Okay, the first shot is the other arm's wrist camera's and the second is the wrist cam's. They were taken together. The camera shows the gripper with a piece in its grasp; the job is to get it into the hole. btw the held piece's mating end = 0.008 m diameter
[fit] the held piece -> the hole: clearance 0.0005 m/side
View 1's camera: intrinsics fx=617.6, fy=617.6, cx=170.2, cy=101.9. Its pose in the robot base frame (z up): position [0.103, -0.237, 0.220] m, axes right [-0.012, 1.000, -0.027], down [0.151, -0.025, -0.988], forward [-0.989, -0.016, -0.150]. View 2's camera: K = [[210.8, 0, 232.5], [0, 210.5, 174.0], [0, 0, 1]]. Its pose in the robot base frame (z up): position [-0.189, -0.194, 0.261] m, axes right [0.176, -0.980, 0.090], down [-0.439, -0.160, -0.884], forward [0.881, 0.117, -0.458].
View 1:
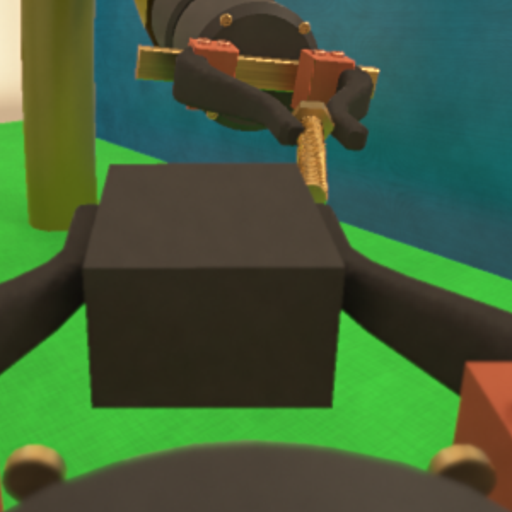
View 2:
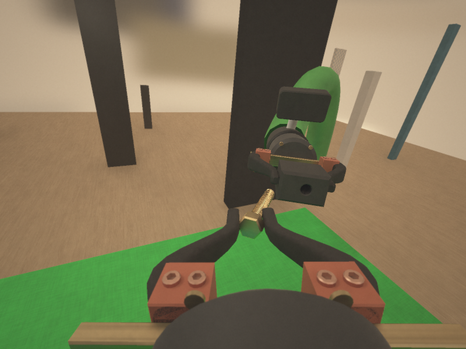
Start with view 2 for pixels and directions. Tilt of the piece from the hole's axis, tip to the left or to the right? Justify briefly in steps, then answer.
Tip at [269, 193]
50 mm back along its center line: [252, 222]
If it were straight, that would be at [270, 226]
The difference has a component of 15.8 px to the left
At about 1.74 px/mm, that's 15.8 / 1.74 = 9.1 mm
Its back end leans asin(9.1 / 50) = 10° that way, so its tip points to the right
So: Right
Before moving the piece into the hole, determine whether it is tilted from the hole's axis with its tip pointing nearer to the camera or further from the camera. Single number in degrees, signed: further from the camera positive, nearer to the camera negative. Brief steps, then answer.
Tip at [269, 193]
50 mm back along its center line: [252, 222]
If it were straight, that would be at [270, 226]
The difference has a component of 6.6 px nearer to the camera
At about 1.59 px/mm, that's 6.6 / 1.59 = 4.2 mm
Its back end leans asin(4.2 / 50) = 5° that way, so its tip points further from the camera
So: 5
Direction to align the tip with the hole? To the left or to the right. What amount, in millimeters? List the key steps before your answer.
Tip at [269, 193], hole at [306, 189]
Gap along the axis ≈ 13.4 mm
Pushed straight in, it lands at [269, 187]
Its miss has a component of 35.1 px to the left
Scale that way ≈ 1.22 px/mm
Offset = 35.1 / 1.22 = 28.8 mm
So: Right, 28.8 mm
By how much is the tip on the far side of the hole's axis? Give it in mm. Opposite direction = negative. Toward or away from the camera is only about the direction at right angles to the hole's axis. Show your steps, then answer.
View 2: tip at [269, 193], hole at [306, 189]
View 1: tip at [311, 197], hole at [191, 213]
Let g be the gap along the axis, d the offset away from view 2's camera, and s the offset to the right in view 2
s ≈ -28.6 mm
In view 2 it looks -7.9 mm out along the axis: 0.39 g + 0.9 d + 0.18 s = -7.9
In view 1 it looks 2.7 mm out along the axis: 0.47 g - 0.8 d + 0.37 s = 2.7
Solving: g = 13.3 mm, d = -8.8 mm
So: -8.8
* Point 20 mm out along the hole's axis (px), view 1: [189, 176]
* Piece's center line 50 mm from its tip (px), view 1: [310, 126]
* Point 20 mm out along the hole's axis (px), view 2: [310, 199]
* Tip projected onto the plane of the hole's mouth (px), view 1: [323, 223]
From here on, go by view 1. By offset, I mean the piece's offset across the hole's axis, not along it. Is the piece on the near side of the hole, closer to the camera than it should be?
No
